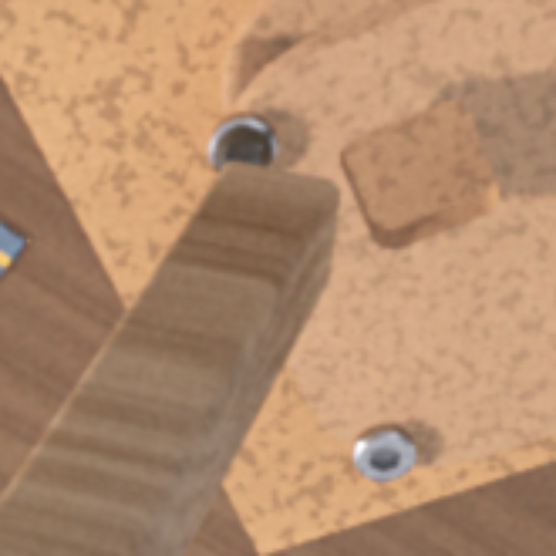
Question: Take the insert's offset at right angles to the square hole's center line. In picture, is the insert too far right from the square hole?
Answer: No
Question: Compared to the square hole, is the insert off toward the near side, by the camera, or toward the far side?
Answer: Toward the near side, 3 mm.
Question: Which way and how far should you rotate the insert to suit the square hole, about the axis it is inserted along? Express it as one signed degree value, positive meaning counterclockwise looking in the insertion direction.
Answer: +28°
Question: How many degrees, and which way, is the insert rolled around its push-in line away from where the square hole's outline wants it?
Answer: 28° clockwise.
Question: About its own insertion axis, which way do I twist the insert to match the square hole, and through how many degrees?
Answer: Counterclockwise, through 28 degrees.
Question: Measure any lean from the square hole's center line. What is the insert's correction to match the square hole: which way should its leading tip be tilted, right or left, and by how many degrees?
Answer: Left, 16 degrees
